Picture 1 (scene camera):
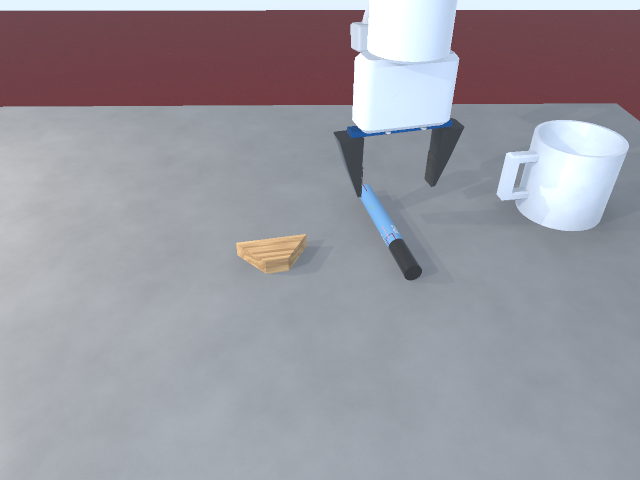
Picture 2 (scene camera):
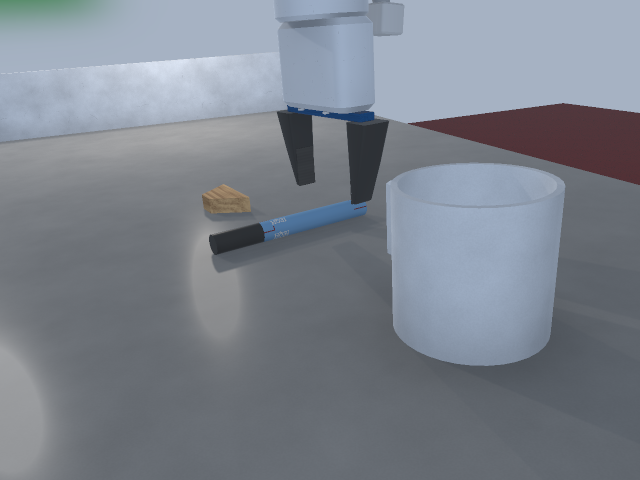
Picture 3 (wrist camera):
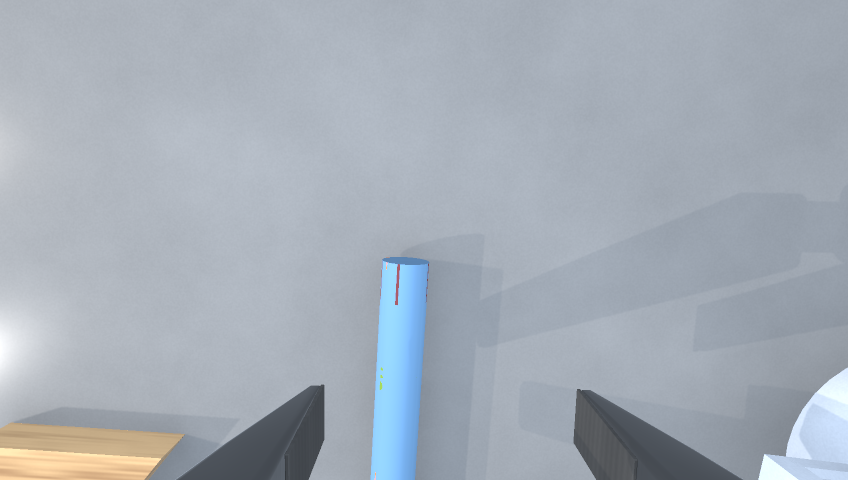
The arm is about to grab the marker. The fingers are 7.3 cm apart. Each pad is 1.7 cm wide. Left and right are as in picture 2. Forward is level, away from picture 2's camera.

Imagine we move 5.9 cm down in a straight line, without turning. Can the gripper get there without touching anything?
No.
